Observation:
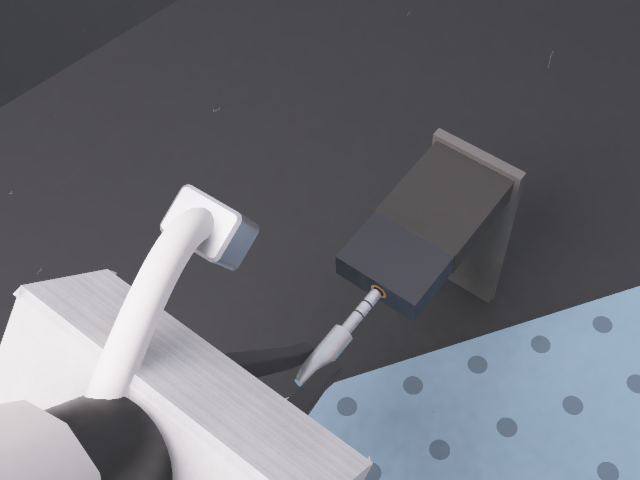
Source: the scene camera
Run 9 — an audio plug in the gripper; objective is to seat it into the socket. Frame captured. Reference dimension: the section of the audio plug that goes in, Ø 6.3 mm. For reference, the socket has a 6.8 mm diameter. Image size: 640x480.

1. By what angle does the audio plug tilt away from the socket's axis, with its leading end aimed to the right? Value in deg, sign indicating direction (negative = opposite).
0
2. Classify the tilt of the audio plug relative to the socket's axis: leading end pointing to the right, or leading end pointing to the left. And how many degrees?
0 degrees
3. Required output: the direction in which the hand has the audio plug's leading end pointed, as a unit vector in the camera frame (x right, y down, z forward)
[0.61, -0.67, 0.41]
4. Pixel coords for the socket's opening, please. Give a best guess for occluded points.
[378, 291]
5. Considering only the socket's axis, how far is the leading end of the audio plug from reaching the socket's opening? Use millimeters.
1.1 mm
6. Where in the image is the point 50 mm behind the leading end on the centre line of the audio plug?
[319, 361]
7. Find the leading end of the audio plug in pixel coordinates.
[377, 291]
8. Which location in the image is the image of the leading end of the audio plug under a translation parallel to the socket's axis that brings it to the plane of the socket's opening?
[378, 290]
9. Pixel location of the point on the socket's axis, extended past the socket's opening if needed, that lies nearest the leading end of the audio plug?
[377, 292]
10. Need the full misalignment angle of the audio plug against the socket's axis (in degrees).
0 degrees
